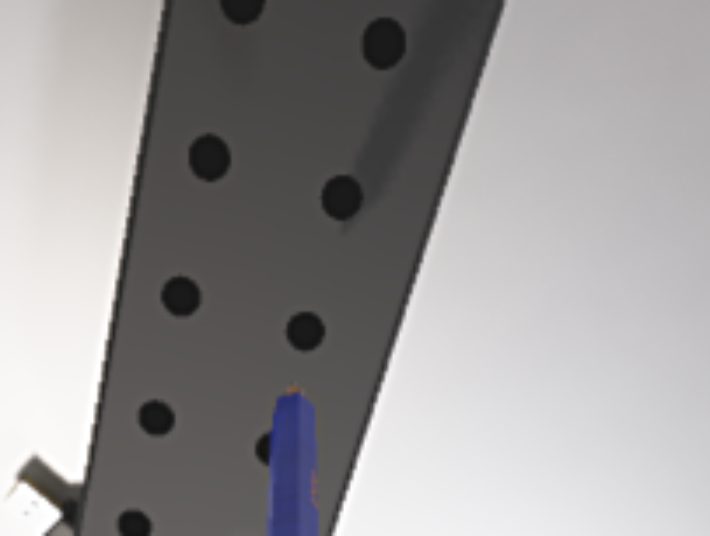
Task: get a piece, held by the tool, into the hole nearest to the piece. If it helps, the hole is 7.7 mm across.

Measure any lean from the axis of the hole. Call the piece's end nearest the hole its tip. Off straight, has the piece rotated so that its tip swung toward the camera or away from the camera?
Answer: Away from the camera

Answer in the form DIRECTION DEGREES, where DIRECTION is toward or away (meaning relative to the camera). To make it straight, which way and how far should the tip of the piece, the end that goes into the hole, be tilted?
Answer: toward 3

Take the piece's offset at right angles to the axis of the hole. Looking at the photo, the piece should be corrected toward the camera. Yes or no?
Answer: No

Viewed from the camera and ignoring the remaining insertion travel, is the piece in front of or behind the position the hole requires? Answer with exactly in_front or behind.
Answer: in_front

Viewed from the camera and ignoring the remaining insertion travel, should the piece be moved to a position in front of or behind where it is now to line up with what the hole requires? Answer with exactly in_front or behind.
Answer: behind

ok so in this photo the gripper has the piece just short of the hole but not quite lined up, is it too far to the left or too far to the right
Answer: too far to the left

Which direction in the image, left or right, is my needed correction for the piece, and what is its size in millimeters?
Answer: Right, 2.0 mm

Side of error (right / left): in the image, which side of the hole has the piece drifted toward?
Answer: Left
